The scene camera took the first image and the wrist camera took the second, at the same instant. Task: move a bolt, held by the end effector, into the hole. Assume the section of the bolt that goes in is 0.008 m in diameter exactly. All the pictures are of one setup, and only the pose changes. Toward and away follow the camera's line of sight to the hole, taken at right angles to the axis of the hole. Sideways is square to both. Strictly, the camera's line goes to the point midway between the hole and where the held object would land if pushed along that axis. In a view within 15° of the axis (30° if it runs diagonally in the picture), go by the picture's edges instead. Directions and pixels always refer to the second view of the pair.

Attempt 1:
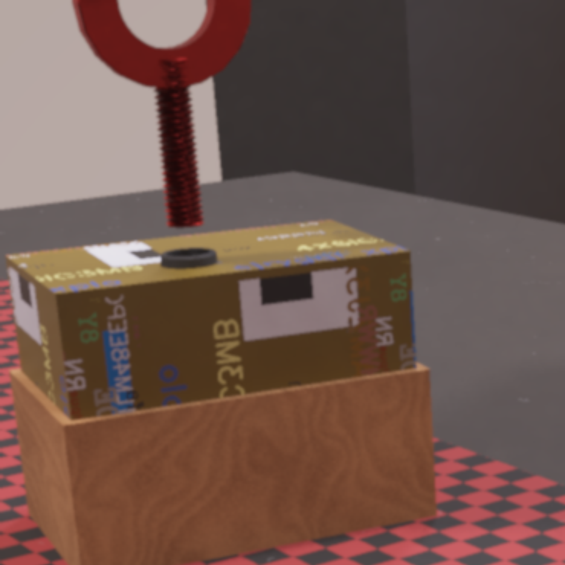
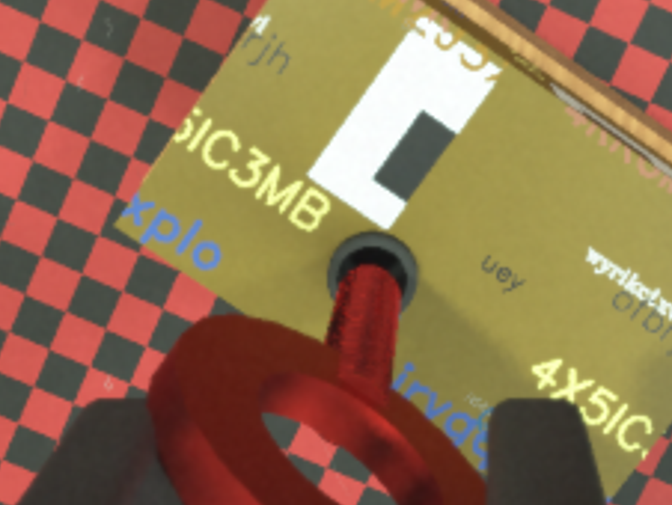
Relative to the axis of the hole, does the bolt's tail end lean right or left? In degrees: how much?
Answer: 0 deg
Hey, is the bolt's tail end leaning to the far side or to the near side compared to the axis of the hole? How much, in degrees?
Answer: 0 deg
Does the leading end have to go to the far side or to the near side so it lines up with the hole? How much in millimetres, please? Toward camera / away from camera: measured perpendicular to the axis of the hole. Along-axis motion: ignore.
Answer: 0.0 mm

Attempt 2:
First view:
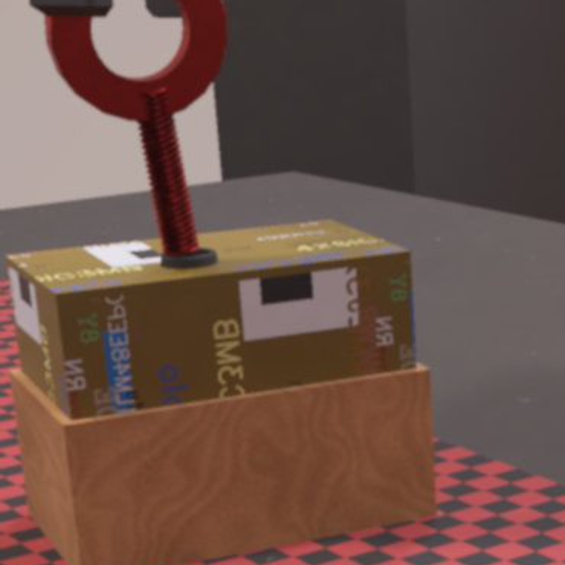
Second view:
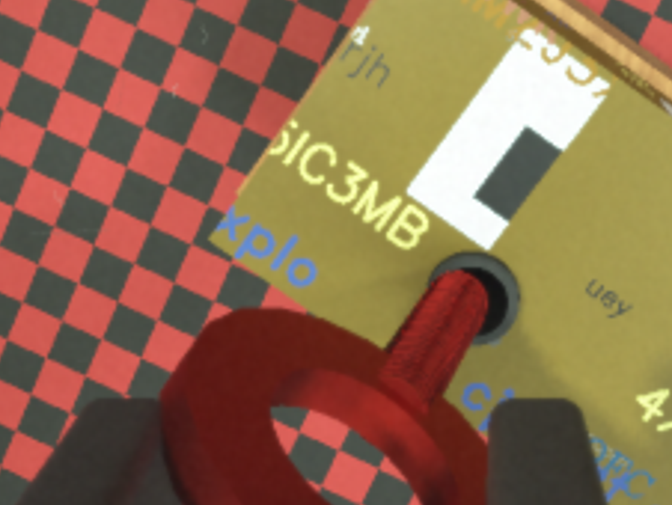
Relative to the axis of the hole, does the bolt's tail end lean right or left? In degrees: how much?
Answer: Left, 8 deg
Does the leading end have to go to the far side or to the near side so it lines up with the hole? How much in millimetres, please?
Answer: Far side, 0.2 mm

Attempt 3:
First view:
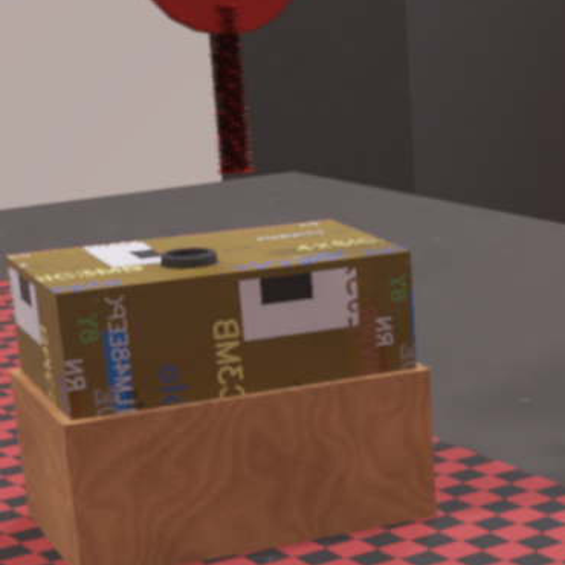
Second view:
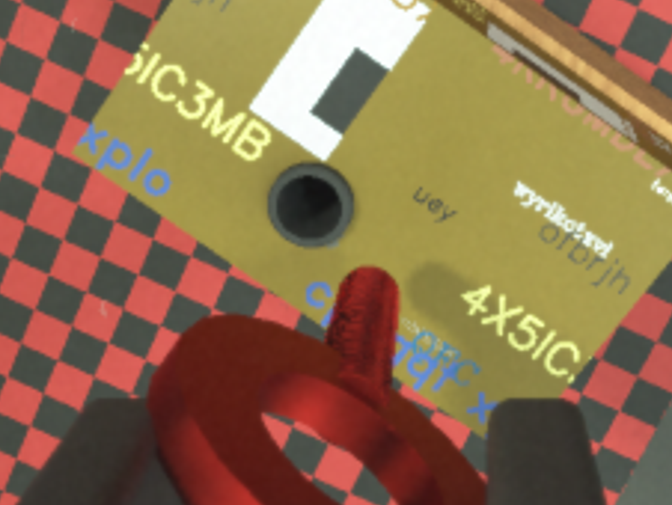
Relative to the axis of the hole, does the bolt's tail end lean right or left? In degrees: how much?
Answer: Right, 3 deg
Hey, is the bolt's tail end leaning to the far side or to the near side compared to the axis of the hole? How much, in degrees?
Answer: Near side, 4 deg
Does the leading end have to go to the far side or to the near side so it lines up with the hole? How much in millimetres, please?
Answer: Near side, 1.4 mm

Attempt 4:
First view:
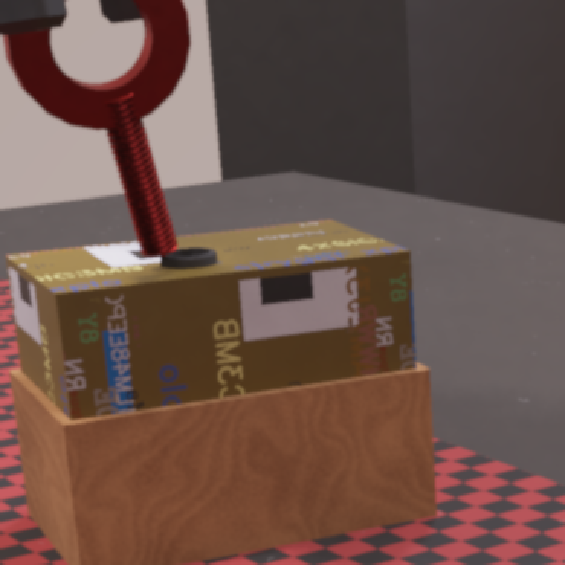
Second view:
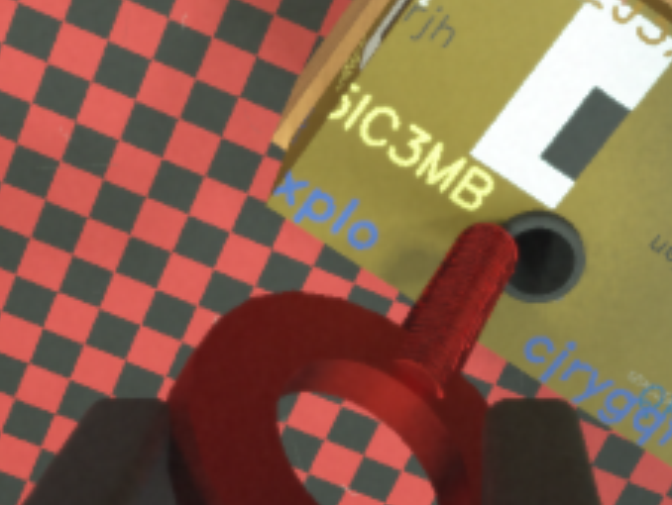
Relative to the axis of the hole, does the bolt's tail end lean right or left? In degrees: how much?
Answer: Left, 16 deg
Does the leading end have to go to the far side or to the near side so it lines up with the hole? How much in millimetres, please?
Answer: Far side, 3.1 mm
